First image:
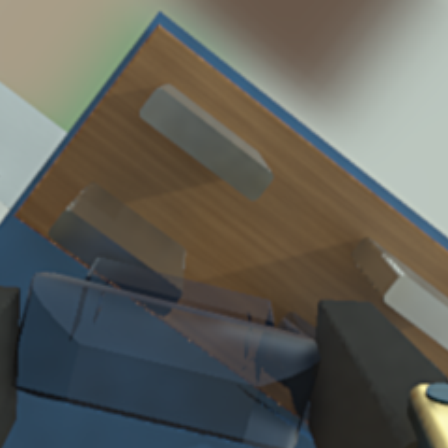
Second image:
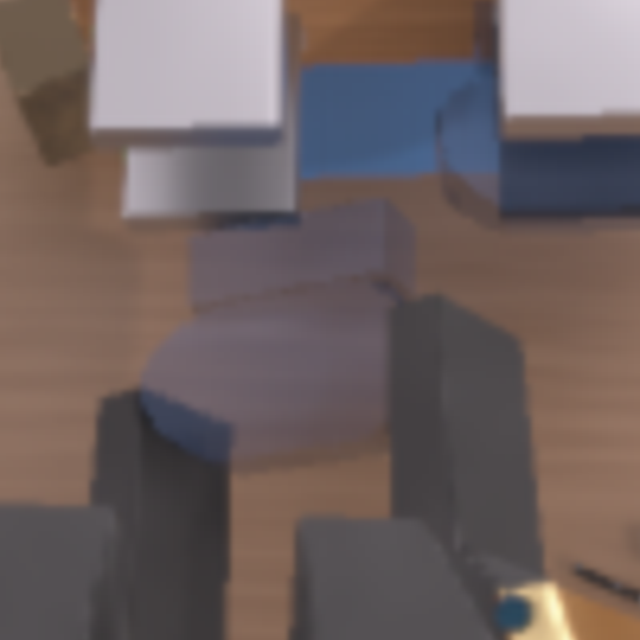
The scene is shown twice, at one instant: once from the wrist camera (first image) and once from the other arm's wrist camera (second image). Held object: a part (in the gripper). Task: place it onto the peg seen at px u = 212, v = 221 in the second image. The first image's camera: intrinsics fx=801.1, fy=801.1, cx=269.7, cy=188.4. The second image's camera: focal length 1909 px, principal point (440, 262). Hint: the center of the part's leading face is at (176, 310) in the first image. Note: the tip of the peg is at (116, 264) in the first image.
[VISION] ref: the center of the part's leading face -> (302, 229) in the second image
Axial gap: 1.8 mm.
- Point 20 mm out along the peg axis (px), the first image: (102, 296)
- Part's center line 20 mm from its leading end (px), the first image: (169, 353)
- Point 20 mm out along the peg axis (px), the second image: (209, 349)
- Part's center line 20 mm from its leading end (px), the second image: (302, 360)
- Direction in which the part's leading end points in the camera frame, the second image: [-0.02, -0.93, 0.37]
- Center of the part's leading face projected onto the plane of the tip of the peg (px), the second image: (302, 218)
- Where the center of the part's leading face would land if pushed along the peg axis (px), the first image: (176, 307)

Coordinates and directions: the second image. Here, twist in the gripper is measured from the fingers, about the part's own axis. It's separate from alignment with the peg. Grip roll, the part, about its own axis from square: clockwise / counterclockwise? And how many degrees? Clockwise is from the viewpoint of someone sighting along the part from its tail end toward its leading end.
11 deg clockwise

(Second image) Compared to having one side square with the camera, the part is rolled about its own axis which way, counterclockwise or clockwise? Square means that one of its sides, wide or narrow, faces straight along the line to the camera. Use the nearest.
Counterclockwise

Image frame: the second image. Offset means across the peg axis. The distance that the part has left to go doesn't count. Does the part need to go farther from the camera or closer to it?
Farther from the camera, by 2 mm.

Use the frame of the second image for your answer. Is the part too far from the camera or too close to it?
Too close to the camera, by 2 mm.

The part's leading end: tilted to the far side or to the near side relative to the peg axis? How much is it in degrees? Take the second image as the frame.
2 deg to the near side

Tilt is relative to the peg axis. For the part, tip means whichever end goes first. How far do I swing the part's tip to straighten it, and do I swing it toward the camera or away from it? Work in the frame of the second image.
2°, away from the camera

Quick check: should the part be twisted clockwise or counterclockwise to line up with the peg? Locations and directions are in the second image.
clockwise

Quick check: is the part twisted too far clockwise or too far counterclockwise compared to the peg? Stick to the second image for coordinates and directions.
counterclockwise

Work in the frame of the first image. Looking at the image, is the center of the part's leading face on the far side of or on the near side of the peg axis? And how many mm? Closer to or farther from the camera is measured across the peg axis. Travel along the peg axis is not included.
5 mm to the far side
